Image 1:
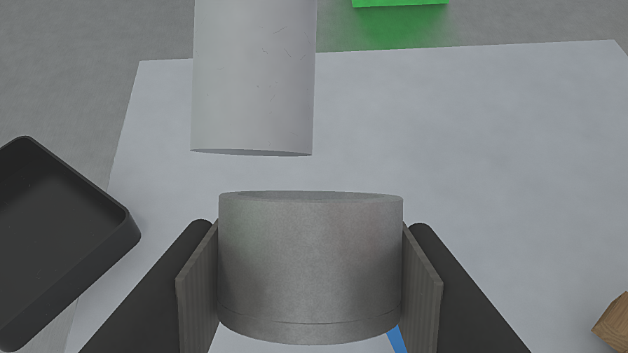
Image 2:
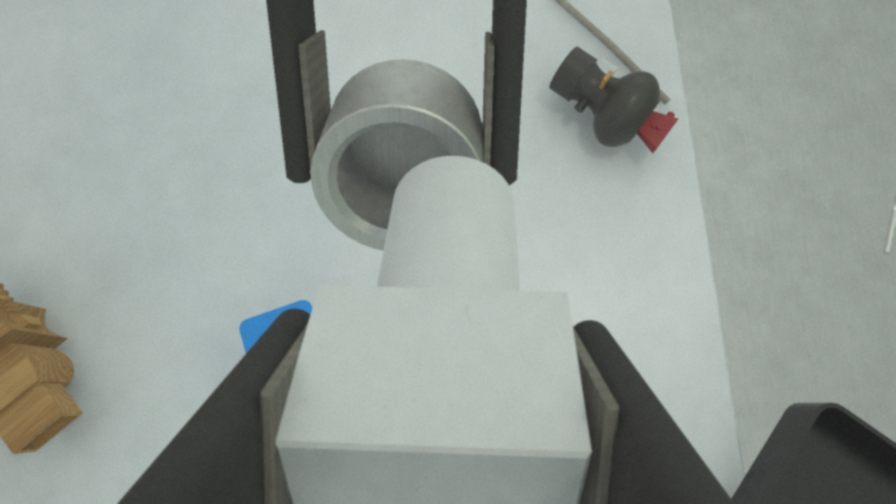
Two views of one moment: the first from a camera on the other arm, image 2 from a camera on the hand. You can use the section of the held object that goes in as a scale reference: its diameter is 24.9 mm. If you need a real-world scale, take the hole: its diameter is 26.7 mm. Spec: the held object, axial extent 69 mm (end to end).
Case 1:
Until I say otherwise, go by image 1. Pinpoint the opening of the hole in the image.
[311, 194]
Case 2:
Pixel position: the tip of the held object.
[252, 153]
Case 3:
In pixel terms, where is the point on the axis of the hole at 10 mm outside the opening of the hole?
[311, 146]
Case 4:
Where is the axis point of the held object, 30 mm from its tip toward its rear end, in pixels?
[256, 8]
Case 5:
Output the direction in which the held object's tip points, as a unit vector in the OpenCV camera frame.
[-0.03, 1.00, 0.00]
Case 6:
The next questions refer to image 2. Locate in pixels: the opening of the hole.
[397, 185]
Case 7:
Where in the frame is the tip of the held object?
[453, 208]
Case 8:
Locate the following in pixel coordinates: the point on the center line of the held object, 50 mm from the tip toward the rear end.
[441, 406]
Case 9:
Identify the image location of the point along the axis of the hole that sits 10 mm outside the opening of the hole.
[392, 211]
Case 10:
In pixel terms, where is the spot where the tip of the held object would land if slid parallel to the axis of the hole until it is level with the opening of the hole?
[454, 186]
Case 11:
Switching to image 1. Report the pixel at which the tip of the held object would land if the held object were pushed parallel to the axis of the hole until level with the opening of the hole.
[251, 193]
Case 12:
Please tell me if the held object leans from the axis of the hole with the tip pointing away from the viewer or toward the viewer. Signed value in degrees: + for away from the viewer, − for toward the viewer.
-0.7
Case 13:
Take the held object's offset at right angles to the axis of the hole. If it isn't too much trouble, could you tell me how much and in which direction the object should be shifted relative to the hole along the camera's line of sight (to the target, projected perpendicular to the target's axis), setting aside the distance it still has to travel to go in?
1 mm toward the camera
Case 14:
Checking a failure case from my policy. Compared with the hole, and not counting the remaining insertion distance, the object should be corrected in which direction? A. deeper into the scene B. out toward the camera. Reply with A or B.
B
